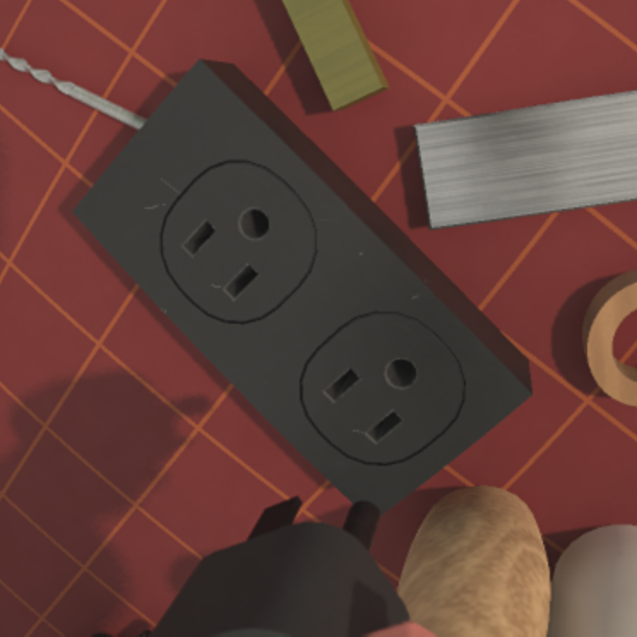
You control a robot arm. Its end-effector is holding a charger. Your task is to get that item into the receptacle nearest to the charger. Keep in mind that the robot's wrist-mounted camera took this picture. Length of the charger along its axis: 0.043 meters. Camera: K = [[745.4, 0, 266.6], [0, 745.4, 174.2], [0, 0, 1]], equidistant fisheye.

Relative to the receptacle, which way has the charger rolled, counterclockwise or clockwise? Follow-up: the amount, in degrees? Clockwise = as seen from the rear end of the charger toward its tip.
Clockwise, 14°

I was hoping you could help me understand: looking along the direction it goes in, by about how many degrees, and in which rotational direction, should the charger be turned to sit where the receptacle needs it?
14° counterclockwise

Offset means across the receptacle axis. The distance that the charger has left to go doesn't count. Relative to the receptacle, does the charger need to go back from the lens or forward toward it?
Forward toward the lens, 5.2 mm.

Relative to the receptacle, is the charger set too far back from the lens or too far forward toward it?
Too far back from the lens, 5.2 mm.
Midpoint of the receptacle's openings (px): (380, 391)
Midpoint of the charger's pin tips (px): (332, 524)
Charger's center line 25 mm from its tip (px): (288, 628)
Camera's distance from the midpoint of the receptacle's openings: 15.5 cm
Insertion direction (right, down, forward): [0.29, -0.09, 0.95]
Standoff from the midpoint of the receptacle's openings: 44.1 mm
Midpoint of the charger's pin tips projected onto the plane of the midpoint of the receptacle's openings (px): (378, 415)
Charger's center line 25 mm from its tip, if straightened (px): (289, 621)
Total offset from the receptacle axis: 5.4 mm
